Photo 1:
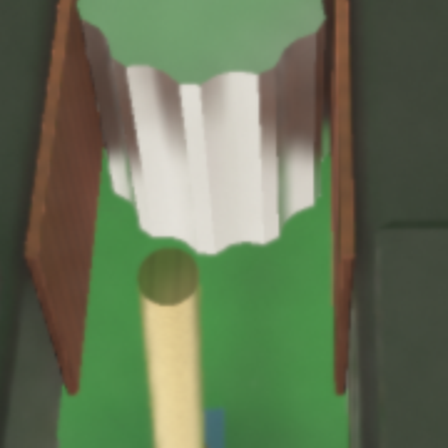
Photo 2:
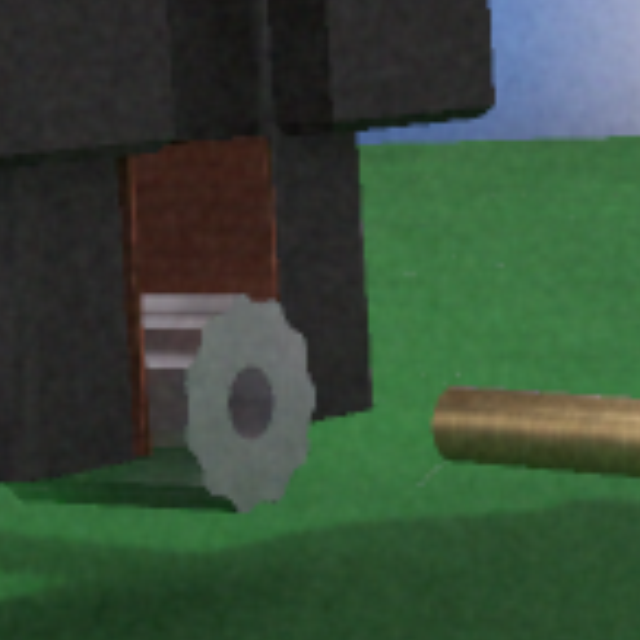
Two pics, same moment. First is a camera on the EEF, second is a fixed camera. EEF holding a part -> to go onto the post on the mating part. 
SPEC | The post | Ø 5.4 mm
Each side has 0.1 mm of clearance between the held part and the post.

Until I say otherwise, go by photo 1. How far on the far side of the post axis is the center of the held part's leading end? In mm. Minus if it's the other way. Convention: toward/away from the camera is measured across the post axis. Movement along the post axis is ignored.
0.1
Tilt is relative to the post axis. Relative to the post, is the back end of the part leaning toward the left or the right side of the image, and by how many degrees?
Toward the left side, 2 degrees
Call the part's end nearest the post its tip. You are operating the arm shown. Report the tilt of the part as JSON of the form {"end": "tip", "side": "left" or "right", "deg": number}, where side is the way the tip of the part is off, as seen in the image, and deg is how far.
{"end": "tip", "side": "right", "deg": 2}
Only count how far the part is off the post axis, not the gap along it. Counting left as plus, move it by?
4.5 mm
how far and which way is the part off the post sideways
4.5 mm right
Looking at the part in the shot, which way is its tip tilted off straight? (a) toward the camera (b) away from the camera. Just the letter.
a
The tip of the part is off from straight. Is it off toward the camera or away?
toward
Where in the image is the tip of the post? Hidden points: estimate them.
(168, 276)
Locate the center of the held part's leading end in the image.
(219, 150)
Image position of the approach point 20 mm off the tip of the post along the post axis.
(160, 168)
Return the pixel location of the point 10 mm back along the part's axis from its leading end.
(213, 77)
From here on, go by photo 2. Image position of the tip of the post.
(454, 423)
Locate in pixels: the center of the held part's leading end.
(251, 403)
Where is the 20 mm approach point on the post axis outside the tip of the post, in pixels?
(236, 406)
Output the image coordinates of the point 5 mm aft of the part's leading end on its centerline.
(199, 401)
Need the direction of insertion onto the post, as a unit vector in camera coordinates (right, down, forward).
[0.73, 0.02, -0.68]
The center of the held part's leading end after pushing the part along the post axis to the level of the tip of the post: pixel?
(491, 422)
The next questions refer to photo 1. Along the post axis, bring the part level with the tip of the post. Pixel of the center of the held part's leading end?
(219, 272)
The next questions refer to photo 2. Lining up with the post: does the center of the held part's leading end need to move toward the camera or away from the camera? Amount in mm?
4.5 mm toward
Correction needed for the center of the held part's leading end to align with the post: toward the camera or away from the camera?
Toward
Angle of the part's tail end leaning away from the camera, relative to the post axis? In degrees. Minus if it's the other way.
-2
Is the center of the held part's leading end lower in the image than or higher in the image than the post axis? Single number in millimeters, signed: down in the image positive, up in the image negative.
-0.3
